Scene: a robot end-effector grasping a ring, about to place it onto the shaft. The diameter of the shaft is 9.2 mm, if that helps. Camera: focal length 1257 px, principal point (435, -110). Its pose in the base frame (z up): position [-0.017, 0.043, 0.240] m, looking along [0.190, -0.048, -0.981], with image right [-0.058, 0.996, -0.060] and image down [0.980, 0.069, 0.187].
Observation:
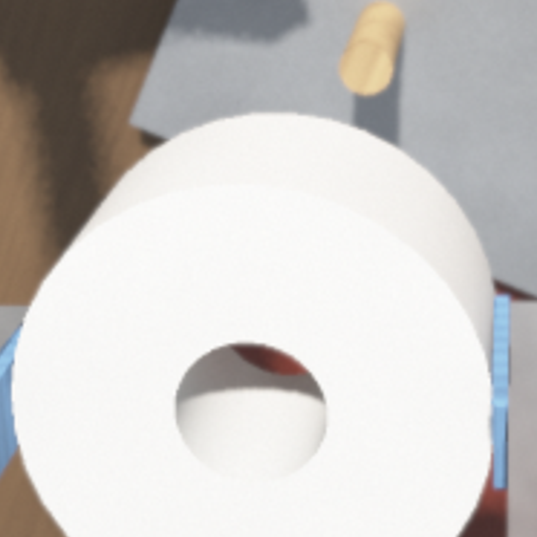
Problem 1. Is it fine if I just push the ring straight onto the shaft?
Yes. It's lined up and straight, so slide it straight on.
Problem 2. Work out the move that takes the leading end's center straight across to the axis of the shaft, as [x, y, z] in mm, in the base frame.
[-1.7, -0.1, 0.0]
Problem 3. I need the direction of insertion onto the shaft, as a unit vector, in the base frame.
[0.00, 0.00, -1.00]
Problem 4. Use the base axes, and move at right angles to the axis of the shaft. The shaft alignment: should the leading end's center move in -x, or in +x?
-x
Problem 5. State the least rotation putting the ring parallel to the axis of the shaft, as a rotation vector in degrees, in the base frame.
[0, 0, 0]
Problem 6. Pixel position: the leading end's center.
(284, 313)
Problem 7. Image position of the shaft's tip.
(365, 69)
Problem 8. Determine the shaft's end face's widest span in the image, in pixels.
53 px
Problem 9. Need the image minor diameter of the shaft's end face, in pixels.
50 px
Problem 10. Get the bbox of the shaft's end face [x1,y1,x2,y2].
[339, 43, 392, 94]
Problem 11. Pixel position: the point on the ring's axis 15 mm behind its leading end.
(258, 390)
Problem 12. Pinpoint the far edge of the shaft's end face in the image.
(357, 93)
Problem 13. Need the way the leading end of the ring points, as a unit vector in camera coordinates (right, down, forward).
[0.06, -0.19, 0.98]
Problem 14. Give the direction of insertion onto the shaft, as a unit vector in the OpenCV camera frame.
[0.06, -0.19, 0.98]
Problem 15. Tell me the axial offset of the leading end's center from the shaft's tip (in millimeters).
78.9 mm
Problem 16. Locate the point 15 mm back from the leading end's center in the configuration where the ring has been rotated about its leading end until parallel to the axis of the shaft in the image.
(258, 390)
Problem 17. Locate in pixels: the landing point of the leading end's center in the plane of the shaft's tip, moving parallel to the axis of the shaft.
(365, 78)
